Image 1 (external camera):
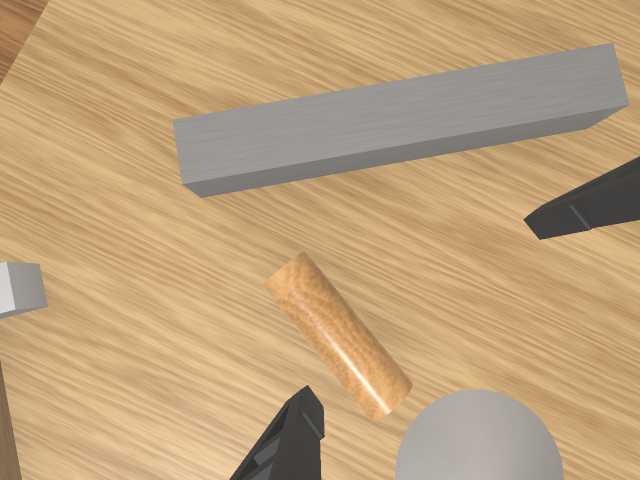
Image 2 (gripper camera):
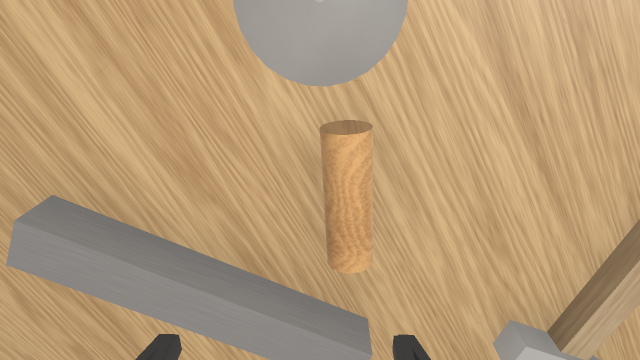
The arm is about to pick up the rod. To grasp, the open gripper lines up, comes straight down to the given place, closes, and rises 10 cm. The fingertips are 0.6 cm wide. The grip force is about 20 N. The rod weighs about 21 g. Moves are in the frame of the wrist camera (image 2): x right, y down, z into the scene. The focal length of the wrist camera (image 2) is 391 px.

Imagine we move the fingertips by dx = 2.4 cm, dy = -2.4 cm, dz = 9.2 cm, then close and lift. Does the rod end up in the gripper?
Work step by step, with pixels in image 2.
Open fingertips: (288, 225) and (405, 225)
Their height above the table: 0.7 cm
Way in: clear.
The fingers overlap it by 1.7 cm from their tips.
Width at the pads: 2.4 cm
Once gripped, the pads press on it head-on.
Weight: about 21 g
Center of mass: (348, 198), 1.8 cm horizontally from the middle of where it's gripped
The pads can hold that.
Answer: Yes
